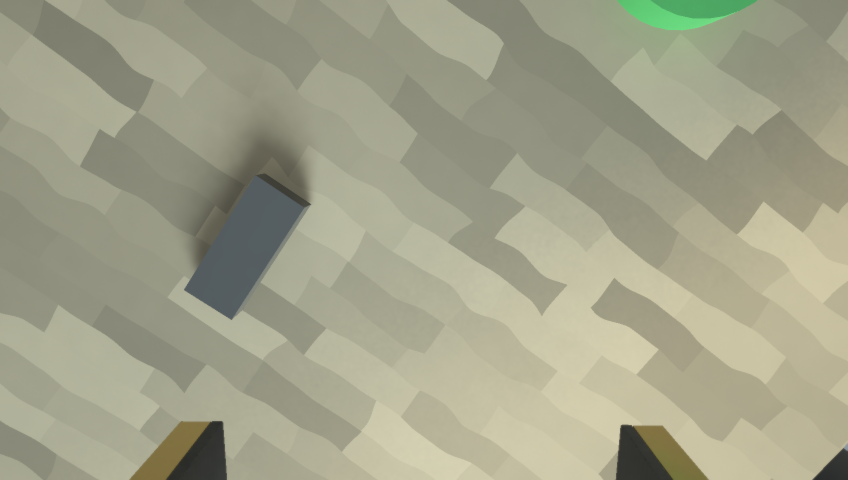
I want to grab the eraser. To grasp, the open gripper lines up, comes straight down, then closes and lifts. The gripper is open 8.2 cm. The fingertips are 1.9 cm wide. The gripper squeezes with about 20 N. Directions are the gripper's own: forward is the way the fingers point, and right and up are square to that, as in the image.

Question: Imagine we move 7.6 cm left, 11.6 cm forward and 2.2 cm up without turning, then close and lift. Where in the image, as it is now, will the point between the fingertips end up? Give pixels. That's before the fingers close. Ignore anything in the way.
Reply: (245, 246)

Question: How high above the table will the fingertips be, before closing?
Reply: 0.6 cm

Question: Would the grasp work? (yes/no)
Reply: yes
